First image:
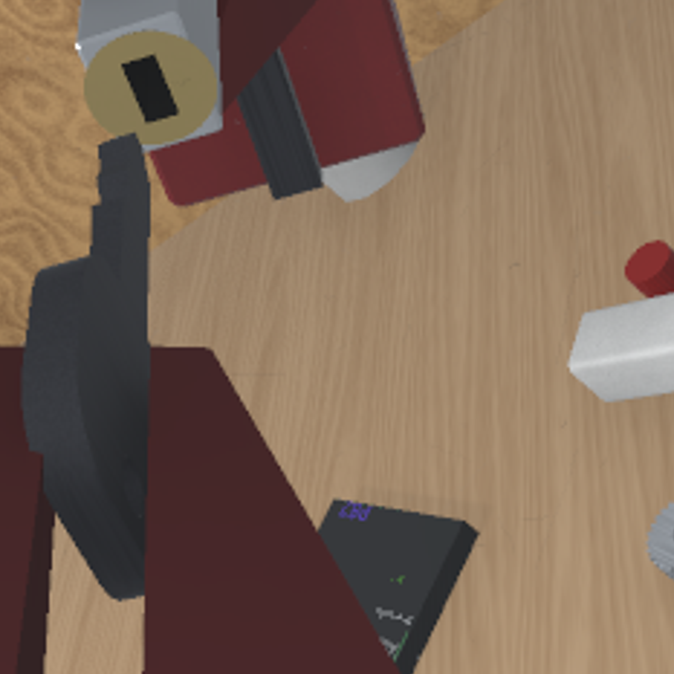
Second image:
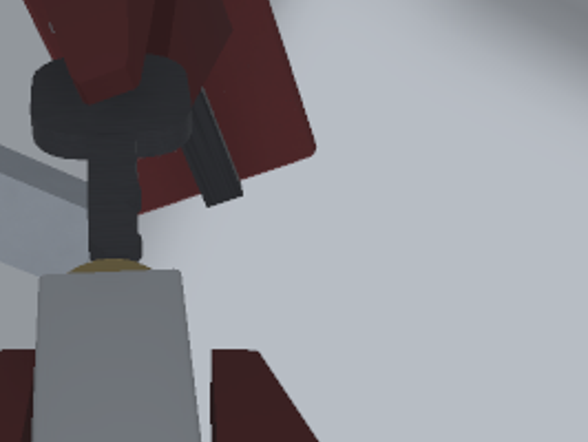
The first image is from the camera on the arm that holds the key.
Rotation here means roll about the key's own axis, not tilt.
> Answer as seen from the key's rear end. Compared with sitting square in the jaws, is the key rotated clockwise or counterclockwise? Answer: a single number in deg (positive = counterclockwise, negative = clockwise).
20

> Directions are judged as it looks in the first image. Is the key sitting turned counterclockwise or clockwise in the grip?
Counterclockwise

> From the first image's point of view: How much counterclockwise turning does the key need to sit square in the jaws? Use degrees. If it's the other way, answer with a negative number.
-20

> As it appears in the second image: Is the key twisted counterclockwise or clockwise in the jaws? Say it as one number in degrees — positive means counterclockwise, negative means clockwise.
-20
